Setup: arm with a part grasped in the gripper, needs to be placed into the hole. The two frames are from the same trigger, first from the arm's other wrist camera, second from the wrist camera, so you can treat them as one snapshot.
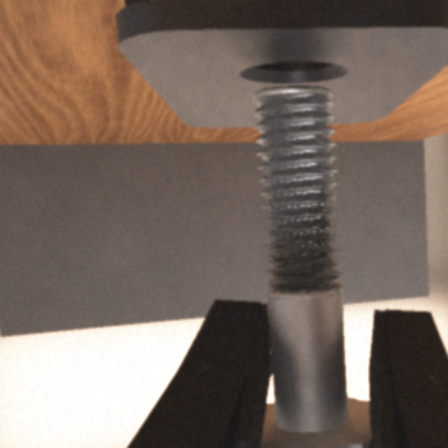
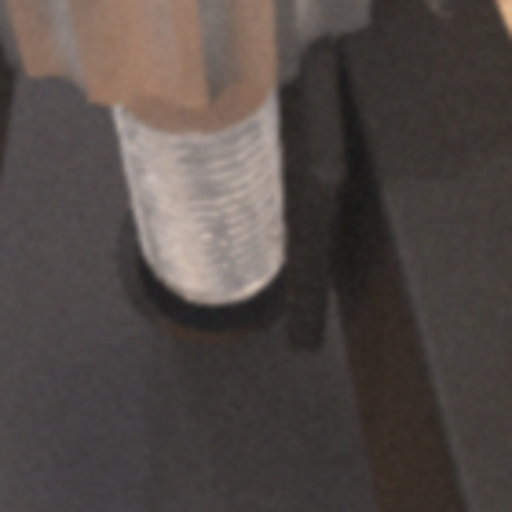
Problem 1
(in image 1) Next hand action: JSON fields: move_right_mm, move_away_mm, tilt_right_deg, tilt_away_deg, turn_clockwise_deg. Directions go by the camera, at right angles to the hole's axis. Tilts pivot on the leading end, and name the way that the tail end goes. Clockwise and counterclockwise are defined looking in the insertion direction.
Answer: {"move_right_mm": 0.4, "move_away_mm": 0.0, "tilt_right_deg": 0, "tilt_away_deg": 0, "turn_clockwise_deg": 0}
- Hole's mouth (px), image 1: (294, 73)
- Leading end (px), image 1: (293, 92)
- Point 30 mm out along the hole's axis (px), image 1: (306, 277)
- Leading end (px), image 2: (216, 236)
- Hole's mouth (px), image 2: (213, 249)
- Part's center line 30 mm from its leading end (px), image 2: (193, 54)
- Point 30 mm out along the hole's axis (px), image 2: (190, 72)
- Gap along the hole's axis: 2.6 mm
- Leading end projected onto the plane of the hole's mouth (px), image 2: (218, 249)
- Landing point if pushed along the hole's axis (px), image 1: (291, 73)
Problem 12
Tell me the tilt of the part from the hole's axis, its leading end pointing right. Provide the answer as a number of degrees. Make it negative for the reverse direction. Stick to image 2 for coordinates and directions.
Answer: 0.0
